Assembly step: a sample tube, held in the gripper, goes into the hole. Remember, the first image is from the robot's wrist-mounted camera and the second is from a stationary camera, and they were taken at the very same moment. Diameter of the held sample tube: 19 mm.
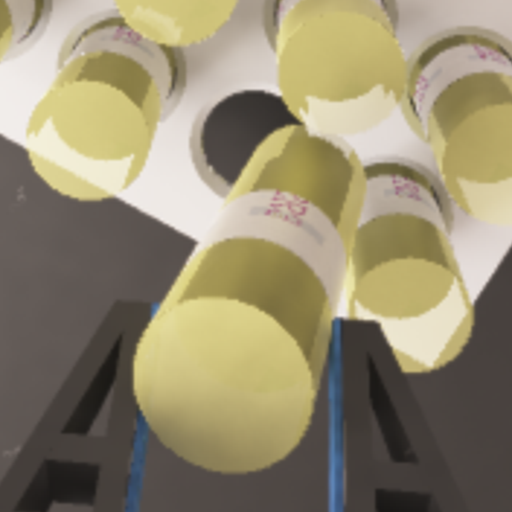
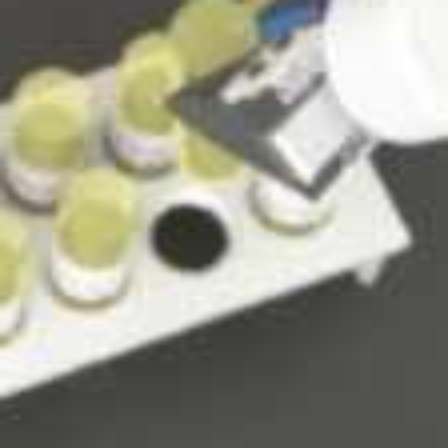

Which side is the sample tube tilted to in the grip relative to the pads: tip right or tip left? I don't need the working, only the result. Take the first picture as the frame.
right
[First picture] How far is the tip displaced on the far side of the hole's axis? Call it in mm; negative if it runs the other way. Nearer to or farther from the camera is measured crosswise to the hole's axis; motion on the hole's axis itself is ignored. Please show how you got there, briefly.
The first picture: tip at (307, 180), hole at (254, 145)
The second picture: tip at (214, 152), hole at (190, 232)
Let g be the gap along the axis, d the offset away from the first picture's camera, and s the offset to the right in the first picture
s ≈ 9.1 mm
In the first picture it looks 4.9 mm out along the axis: 0.35 g + 0.94 d - 0.06 s = 4.9
In the second picture it looks 20.2 mm out along the axis: 0.45 g - 0.33 d + 0.83 s = 20.2
Solving: g = 25.4 mm, d = -3.7 mm
Answer: -3.7
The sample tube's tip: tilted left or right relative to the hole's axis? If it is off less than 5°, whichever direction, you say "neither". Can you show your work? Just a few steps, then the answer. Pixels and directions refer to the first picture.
Tip at (307, 180)
50 mm back along its center line: (250, 318)
If it were straight, that would be at (318, 345)
The difference has a component of 68.6 px left
At about 8.62 px/mm, that's 68.6 / 8.62 = 8.0 mm
Its rear end leans asin(8.0 / 50) = 9° that way, so its tip points right
Answer: right
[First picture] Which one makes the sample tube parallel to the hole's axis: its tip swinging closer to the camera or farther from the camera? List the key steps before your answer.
Tip at (307, 180)
50 mm back along its center line: (250, 318)
If it were straight, that would be at (318, 345)
The difference has a component of 22.2 px closer to the camera
At about 7.94 px/mm, that's 22.2 / 7.94 = 2.8 mm
Its rear end leans asin(2.8 / 50) = 3° that way, so its tip points farther from the camera
Answer: closer
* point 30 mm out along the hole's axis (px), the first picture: (250, 212)
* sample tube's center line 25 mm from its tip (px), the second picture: (214, 111)
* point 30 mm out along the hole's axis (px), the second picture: (207, 178)
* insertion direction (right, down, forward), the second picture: [-0.04, 0.36, 0.93]
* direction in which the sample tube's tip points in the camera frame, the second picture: [0.11, 0.27, 0.96]
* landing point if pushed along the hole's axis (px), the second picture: (200, 199)
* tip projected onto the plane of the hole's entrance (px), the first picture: (304, 127)
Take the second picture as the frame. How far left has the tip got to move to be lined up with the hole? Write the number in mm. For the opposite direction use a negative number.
0.0
